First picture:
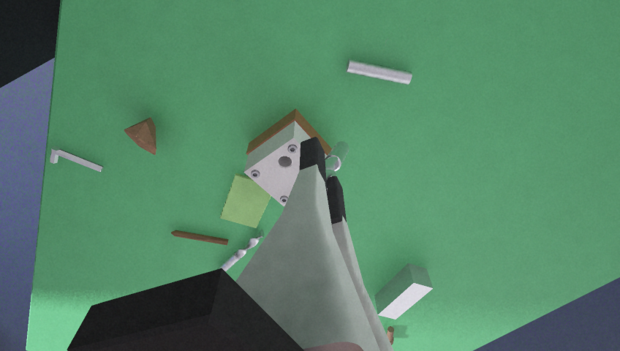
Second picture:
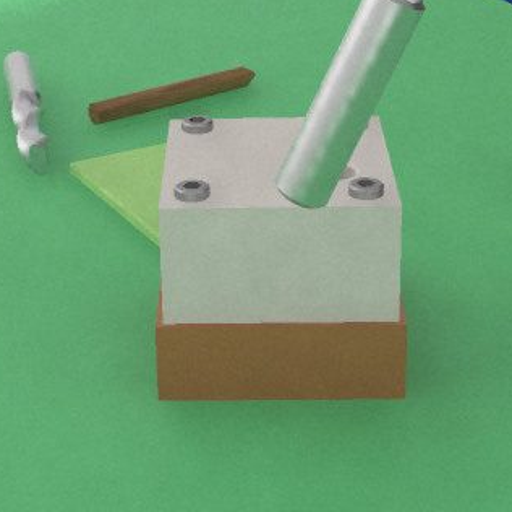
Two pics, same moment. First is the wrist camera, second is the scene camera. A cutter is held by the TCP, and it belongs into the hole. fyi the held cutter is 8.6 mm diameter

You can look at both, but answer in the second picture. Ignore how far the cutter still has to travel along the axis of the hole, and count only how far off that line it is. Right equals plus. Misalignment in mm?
-5.1 mm
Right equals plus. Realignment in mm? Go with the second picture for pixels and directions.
5.1 mm
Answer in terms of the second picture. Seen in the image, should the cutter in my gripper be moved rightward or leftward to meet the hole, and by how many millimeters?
Rightward, 5.1 mm
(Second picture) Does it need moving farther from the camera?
Yes.
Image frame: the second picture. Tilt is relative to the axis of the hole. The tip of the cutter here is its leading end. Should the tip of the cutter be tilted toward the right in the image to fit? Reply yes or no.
yes
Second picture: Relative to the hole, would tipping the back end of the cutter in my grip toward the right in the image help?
No
